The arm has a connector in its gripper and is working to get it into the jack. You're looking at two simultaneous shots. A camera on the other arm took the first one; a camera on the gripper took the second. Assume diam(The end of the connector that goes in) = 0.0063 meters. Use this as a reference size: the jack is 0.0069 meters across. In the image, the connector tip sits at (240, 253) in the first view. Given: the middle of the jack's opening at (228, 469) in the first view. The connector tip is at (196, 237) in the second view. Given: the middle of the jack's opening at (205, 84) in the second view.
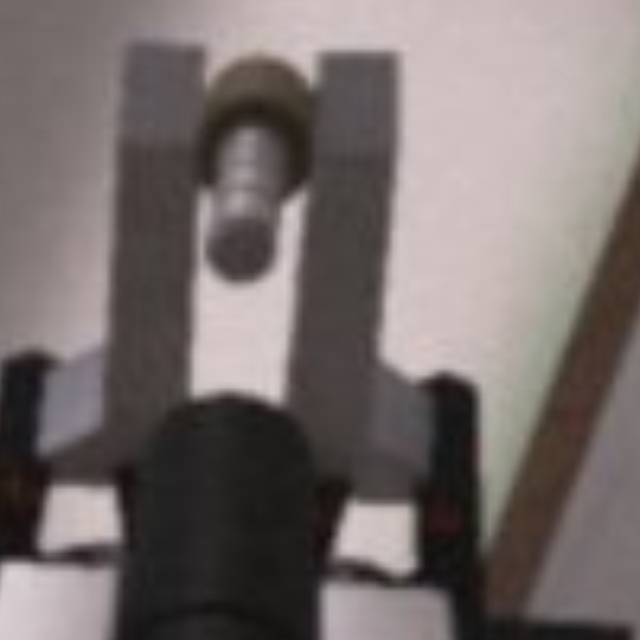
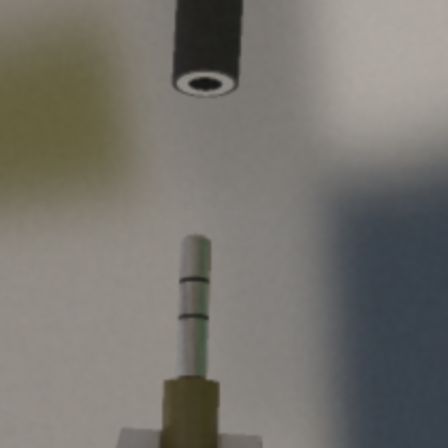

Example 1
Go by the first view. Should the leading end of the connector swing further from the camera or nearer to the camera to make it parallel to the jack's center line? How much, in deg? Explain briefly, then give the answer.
Leading end at (240, 253)
50 mm back along its center line: (260, 102)
If it were straight, that would be at (253, 61)
The difference has a component of 40.1 px further from the camera
At about 9.41 px/mm, that's 40.1 / 9.41 = 4.3 mm
Its back end leans asin(4.3 / 50) = 5° that way, so its leading end points nearer to the camera
Final answer: Further, 5°
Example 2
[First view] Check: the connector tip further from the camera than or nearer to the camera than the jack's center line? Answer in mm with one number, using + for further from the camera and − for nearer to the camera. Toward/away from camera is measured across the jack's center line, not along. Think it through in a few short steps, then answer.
The first view: leading end at (240, 253), jack at (228, 469)
The second view: leading end at (196, 237), jack at (205, 84)
Let g be the gap along the axis, d the offset away from the first view's camera, and s the offset to the right in the first view
s ≈ -0.2 mm
In the first view it looks 18.4 mm out along the axis: 0.47 g - 0.88 d = 18.4
In the second view it looks 28.9 mm out along the axis: 0.93 g - 0.38 d = 28.9
Solving: g = 28.8 mm, d = -5.5 mm
Final answer: -5.5
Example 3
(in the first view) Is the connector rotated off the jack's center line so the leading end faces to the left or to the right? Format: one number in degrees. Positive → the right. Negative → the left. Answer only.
-1
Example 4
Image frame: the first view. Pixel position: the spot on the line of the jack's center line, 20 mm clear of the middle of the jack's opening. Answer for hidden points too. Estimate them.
(236, 357)
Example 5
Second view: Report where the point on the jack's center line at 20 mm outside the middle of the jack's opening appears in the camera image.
(199, 185)
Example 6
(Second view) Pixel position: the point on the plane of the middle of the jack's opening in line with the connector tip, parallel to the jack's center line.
(203, 95)
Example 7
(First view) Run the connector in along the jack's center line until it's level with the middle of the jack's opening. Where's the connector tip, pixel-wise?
(229, 404)
